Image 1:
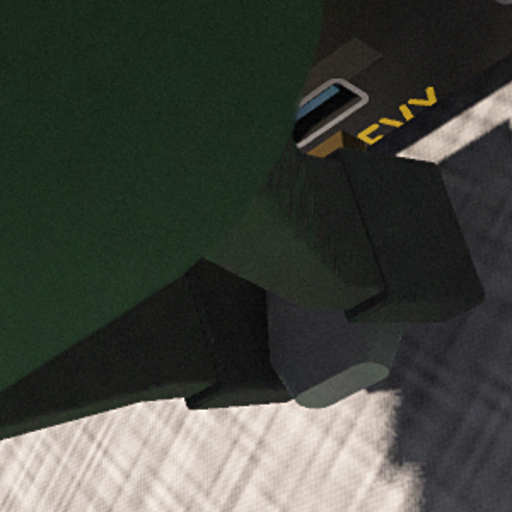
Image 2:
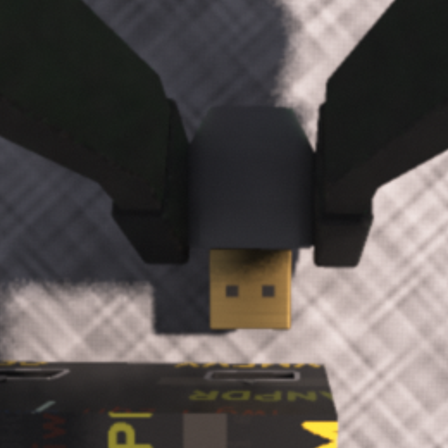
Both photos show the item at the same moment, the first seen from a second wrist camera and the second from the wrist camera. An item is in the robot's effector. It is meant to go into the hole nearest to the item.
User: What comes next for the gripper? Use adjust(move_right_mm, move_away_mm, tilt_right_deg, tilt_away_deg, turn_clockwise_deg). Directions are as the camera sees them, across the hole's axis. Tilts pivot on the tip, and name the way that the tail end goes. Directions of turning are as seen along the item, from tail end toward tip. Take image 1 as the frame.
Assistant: adjust(-0.1, 0.3, 0, 0, 0)
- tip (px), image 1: (320, 158)
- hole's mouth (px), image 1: (315, 114)
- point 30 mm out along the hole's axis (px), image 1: (332, 313)
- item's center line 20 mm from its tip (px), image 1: (332, 292)
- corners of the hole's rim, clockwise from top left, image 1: (267, 129), (336, 81), (364, 98), (295, 145)
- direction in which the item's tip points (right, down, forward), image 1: [-0.07, -0.85, 0.52]
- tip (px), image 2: (251, 327)
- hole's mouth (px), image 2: (252, 375)
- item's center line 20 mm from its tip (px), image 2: (251, 194)
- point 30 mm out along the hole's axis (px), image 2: (254, 177)
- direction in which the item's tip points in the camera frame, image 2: [-0.01, 1.00, 0.07]
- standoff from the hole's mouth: 7.4 mm
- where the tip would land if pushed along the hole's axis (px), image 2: (251, 375)
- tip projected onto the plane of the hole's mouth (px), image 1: (316, 112)
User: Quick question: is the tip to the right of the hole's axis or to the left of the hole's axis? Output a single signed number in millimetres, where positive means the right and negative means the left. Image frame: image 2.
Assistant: -0.3
